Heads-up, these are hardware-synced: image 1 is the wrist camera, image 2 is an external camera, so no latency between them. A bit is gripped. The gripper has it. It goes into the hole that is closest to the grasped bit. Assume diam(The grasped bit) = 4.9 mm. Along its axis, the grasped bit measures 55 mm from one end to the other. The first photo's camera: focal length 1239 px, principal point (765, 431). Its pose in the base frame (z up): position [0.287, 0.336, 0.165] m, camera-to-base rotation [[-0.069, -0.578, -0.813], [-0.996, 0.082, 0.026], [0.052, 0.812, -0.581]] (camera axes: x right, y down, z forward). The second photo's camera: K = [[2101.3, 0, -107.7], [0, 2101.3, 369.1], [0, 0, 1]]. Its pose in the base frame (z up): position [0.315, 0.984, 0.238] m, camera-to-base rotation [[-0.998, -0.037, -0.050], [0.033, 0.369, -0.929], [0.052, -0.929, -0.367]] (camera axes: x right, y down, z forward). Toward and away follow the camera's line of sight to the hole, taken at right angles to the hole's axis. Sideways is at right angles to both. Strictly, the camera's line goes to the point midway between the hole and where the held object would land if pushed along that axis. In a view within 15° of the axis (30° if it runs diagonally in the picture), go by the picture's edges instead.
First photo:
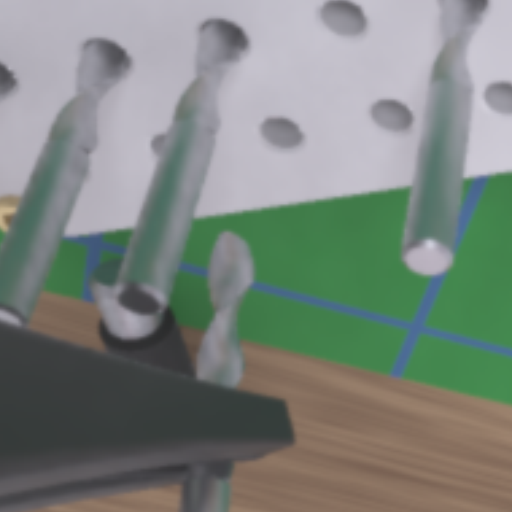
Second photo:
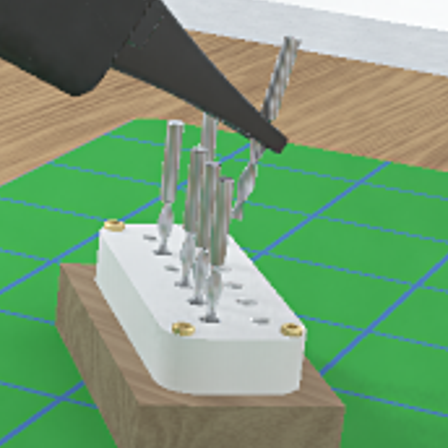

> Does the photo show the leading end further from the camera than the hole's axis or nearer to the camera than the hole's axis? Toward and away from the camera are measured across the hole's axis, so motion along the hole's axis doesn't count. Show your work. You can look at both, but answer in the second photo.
The second photo: leading end at (235, 217), hole at (233, 285)
The first photo: leading end at (235, 242), hole at (280, 135)
Let g be the gap along the axis, d the offset away from the second photo's camera, and s the offset to the right in the second photo
s ≈ -1.9 mm
In the second photo it looks 19.6 mm out along the axis: 0.95 g + 0.32 d = 19.6
In the first photo it looks -1.8 mm across the axis (right is positive): 0.95 d + 0.32 s = -1.8
Solving: g = 21.1 mm, d = -1.3 mm
Answer: nearer
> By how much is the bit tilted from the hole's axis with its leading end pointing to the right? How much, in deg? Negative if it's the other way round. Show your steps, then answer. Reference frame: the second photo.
Leading end at (235, 217)
50 mm back along its center line: (287, 53)
If it were straight, that would be at (254, 49)
The difference has a component of 33.5 px to the right
At about 3.57 px/mm, that's 33.5 / 3.57 = 9.4 mm
Its back end leans asin(9.4 / 50) = 11° that way, so its leading end points to the left
Answer: -11
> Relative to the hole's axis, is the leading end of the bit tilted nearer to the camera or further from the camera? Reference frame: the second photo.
nearer
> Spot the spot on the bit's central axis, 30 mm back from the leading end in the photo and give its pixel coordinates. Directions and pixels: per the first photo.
(207, 478)
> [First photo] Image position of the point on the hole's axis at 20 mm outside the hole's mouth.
(251, 248)
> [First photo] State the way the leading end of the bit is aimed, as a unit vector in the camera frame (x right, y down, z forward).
[-0.08, -0.91, 0.41]
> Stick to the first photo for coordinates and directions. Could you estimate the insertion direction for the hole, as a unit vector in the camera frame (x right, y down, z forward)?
[-0.05, -0.81, 0.58]
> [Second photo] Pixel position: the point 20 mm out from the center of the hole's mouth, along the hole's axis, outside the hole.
(241, 220)
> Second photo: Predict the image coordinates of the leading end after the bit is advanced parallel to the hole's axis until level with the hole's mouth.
(227, 286)
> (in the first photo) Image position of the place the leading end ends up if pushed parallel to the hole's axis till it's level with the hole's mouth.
(267, 122)
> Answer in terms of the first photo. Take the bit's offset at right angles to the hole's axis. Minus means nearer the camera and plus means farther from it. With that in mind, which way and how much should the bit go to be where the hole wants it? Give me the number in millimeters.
+1.4 mm
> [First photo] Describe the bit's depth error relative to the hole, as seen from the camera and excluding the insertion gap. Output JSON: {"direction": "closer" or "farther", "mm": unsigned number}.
{"direction": "closer", "mm": 1.4}
